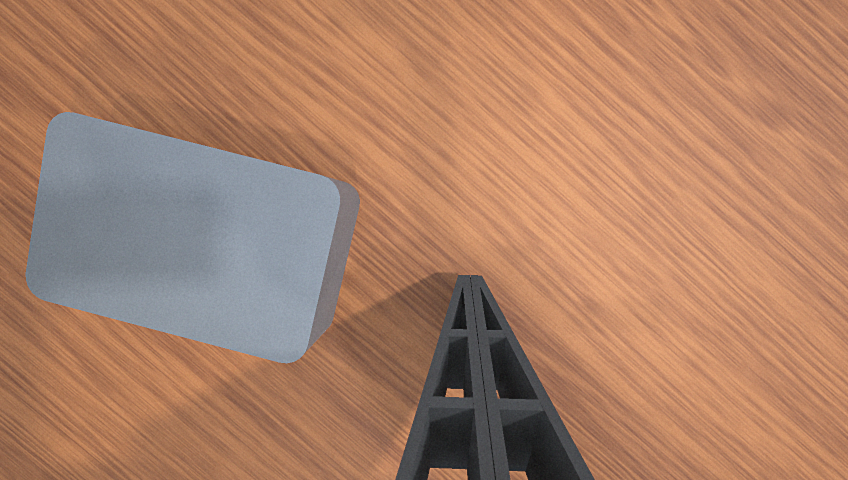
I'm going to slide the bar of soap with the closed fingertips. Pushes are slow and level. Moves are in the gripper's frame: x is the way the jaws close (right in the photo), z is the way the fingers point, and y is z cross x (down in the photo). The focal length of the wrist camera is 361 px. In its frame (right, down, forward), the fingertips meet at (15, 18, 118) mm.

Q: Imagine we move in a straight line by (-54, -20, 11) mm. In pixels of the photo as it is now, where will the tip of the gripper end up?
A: (304, 221)

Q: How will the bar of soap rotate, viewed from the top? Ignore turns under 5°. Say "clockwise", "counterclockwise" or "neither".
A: counterclockwise

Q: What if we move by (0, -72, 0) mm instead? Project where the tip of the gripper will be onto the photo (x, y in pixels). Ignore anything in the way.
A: (487, 47)

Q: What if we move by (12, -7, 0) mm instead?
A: (507, 280)

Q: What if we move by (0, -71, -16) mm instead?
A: (496, 63)
